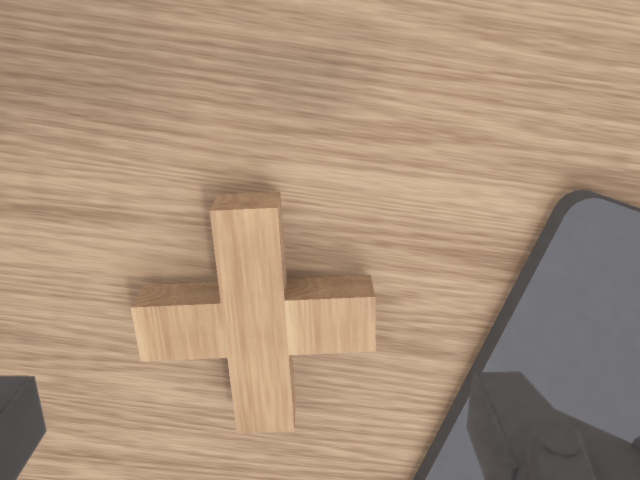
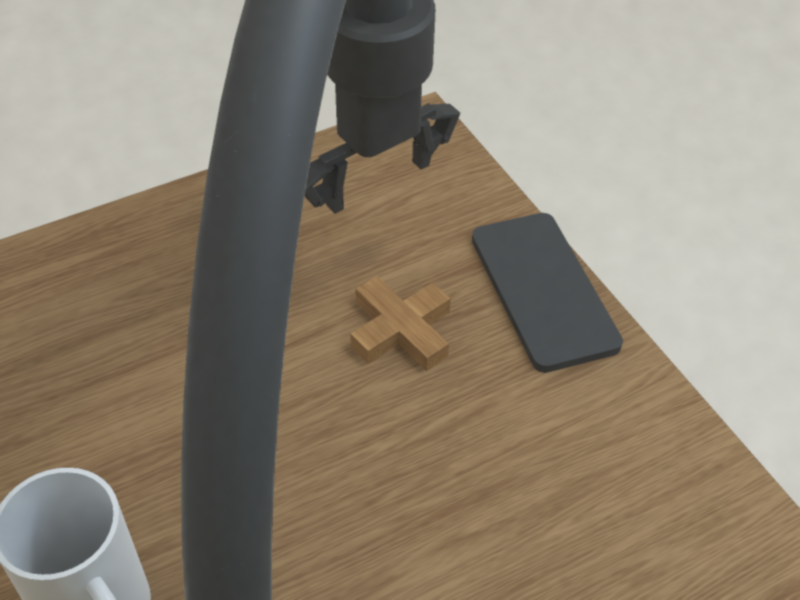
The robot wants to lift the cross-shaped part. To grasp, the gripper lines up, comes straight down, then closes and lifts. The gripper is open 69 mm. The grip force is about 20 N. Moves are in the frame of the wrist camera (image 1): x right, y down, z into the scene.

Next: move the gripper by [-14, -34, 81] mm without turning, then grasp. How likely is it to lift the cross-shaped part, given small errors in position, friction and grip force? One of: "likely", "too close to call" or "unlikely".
unlikely
